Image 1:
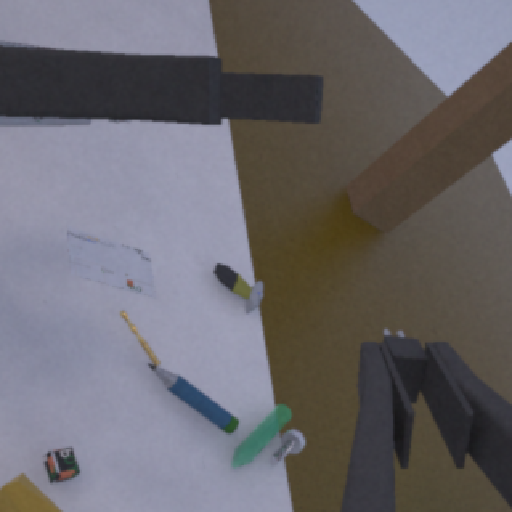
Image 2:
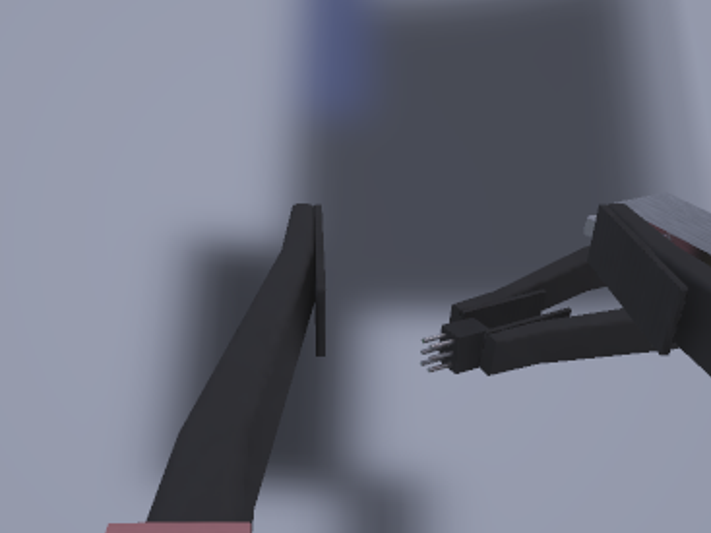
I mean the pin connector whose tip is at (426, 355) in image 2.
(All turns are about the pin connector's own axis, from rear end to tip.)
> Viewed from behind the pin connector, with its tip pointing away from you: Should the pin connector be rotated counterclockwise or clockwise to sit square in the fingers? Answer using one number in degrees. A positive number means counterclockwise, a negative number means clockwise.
7

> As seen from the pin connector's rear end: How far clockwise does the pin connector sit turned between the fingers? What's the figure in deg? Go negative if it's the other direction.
7
